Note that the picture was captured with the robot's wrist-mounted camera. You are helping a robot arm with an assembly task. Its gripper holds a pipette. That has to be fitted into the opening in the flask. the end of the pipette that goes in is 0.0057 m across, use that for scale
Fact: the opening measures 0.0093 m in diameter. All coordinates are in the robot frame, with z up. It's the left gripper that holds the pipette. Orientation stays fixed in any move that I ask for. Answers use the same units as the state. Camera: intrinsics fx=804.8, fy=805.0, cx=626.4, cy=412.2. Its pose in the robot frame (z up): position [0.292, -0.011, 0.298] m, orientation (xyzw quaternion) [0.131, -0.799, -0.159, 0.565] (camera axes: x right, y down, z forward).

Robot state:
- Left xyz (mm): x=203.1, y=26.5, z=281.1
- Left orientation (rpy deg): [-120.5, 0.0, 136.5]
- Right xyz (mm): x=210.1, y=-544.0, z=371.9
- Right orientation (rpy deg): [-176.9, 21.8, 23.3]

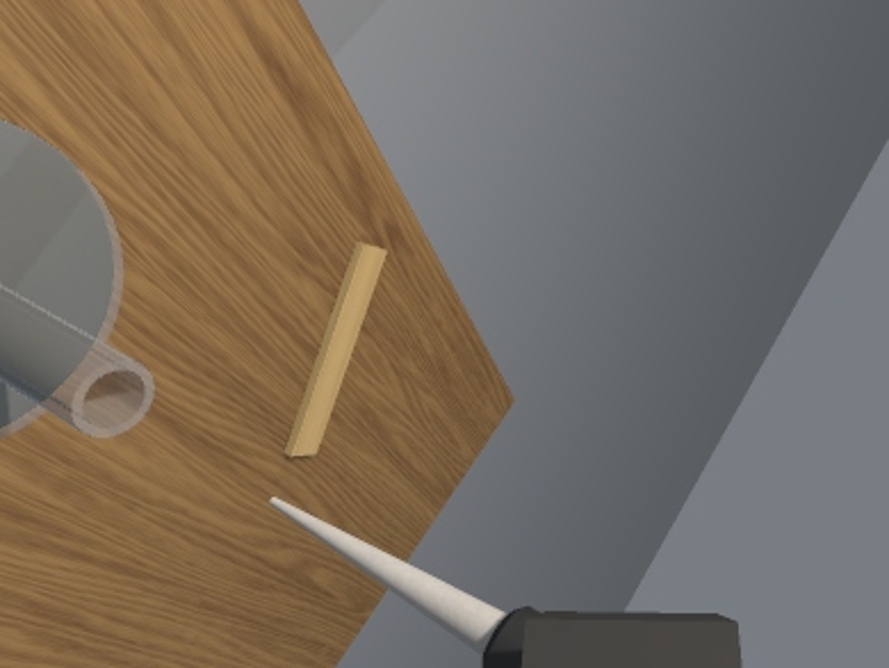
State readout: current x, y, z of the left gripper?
x=203.1, y=26.5, z=281.1
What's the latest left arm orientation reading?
[-120.5, 0.0, 136.5]
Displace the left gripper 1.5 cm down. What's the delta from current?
x=0.0, y=0.0, z=-15.0
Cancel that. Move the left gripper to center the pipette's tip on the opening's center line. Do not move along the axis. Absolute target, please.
x=202.5, y=25.9, z=281.1
